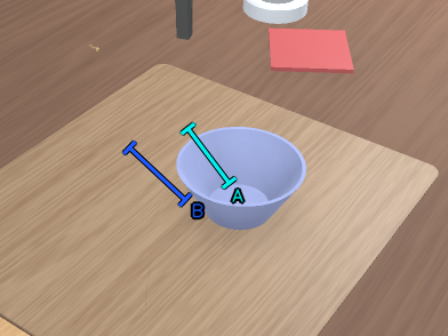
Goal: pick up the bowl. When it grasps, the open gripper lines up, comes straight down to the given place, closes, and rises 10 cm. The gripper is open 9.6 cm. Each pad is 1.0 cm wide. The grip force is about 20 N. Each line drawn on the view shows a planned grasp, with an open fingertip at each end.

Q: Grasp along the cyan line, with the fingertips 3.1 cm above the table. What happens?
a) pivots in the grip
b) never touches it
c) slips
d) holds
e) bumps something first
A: a
